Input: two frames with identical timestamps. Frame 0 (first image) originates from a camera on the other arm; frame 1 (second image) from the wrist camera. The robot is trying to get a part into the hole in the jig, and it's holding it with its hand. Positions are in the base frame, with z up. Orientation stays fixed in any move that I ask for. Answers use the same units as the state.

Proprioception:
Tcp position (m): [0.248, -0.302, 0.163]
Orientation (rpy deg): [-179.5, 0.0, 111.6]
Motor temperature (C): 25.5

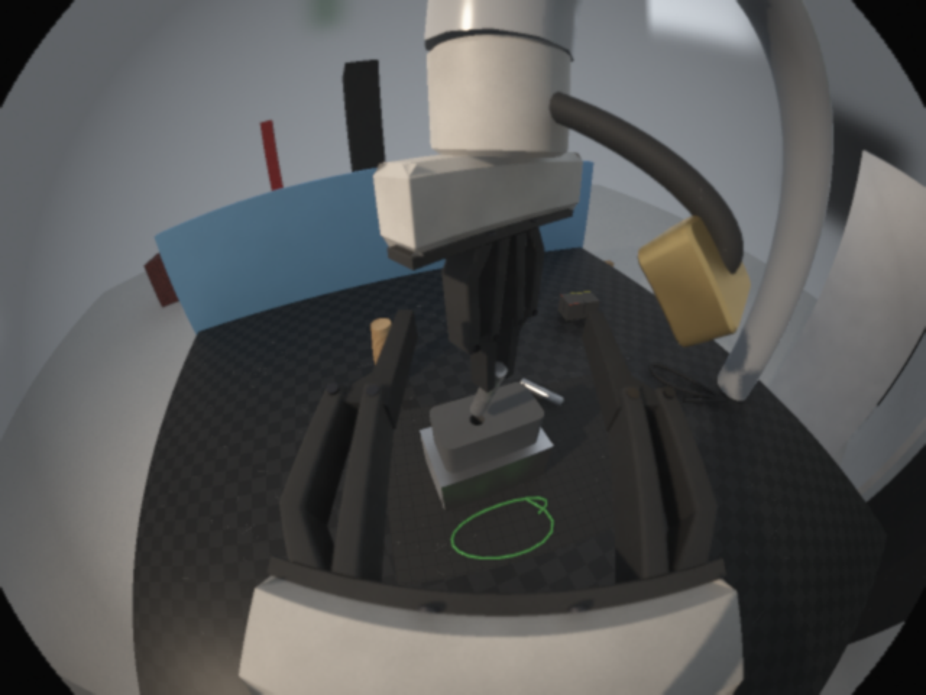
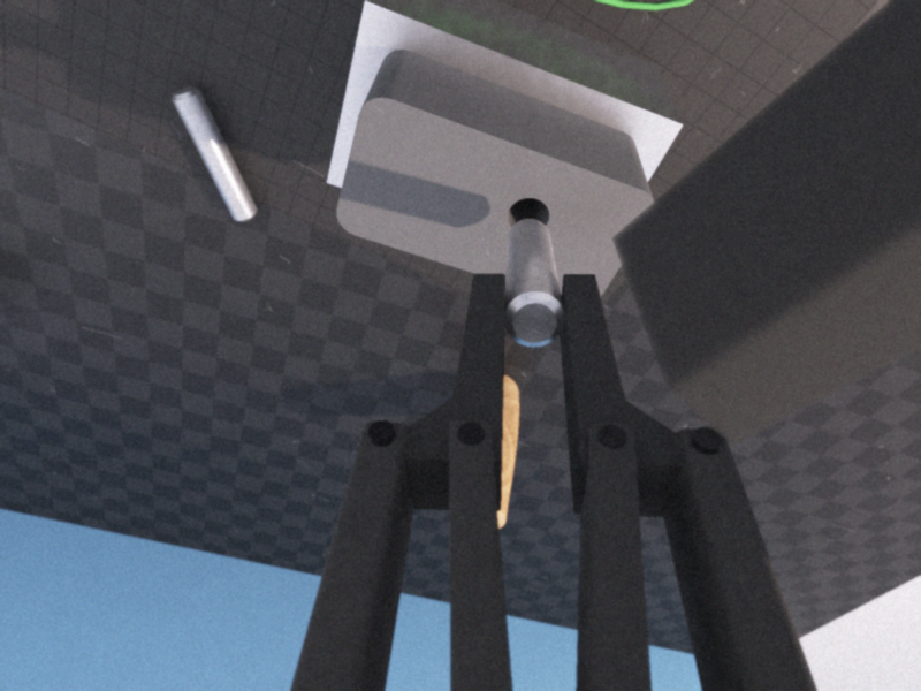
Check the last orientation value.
[-179.5, 0.0, 111.6]
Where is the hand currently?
[0.248, -0.302, 0.163]
